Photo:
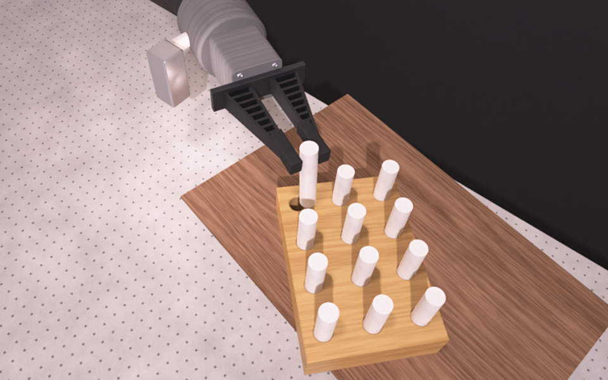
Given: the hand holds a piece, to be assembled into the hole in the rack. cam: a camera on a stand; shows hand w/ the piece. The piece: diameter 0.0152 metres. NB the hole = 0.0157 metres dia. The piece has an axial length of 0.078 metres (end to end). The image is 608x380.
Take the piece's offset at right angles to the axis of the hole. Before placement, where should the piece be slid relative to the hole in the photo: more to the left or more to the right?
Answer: It should be slid more to the left.

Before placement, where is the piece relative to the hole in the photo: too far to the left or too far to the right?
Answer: It's too far to the right.

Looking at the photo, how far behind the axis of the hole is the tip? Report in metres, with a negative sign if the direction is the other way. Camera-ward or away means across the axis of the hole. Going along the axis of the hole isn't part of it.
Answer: 0.002
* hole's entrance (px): [297, 203]
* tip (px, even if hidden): [307, 201]
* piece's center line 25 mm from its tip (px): [308, 186]
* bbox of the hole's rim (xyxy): [289, 196, 306, 210]
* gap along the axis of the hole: 0.002 m
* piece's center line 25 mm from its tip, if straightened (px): [309, 186]
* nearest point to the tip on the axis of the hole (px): [297, 202]
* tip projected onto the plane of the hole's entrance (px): [307, 202]
